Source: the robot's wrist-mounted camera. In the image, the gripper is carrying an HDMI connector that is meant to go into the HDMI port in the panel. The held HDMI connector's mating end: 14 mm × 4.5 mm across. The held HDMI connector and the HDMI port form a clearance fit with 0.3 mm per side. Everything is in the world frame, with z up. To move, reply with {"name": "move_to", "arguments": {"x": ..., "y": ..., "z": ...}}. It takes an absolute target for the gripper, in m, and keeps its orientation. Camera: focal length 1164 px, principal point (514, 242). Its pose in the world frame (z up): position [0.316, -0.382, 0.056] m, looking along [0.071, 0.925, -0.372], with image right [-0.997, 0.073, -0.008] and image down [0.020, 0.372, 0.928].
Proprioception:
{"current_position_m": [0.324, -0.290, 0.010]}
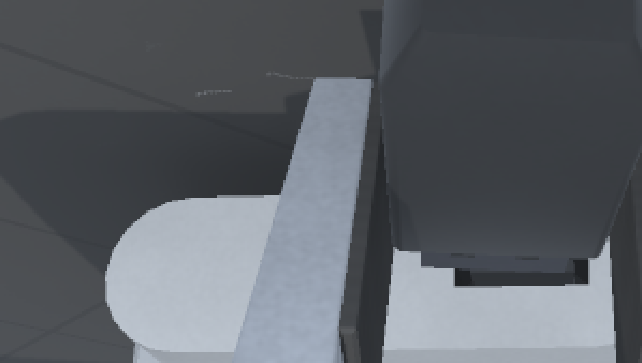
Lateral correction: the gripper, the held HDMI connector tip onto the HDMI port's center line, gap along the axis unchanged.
{"name": "move_to", "arguments": {"x": 0.322, "y": -0.290, "z": 0.007}}

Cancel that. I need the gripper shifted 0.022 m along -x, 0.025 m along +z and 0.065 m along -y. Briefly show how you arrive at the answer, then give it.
Now at [0.324, -0.290, 0.010]
Move by [-0.022, -0.065, 0.025]
x: 0.324 - 0.022 = 0.302
y: -0.290 - 0.065 = -0.355
z: 0.010 + 0.025 = 0.035
Final answer: {"name": "move_to", "arguments": {"x": 0.302, "y": -0.355, "z": 0.035}}
